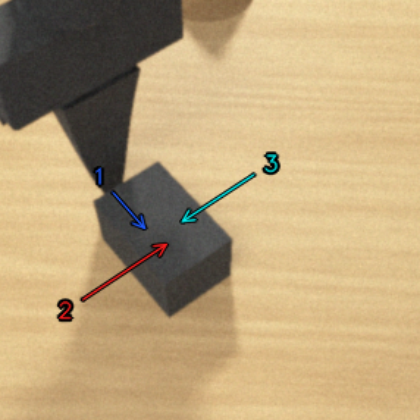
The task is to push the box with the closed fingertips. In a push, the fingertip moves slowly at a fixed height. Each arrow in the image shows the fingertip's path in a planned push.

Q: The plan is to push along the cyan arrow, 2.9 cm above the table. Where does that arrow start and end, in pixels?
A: From (253, 174) to (182, 221)

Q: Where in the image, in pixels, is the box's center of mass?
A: (163, 239)

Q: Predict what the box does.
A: It slides along with almost no turn.
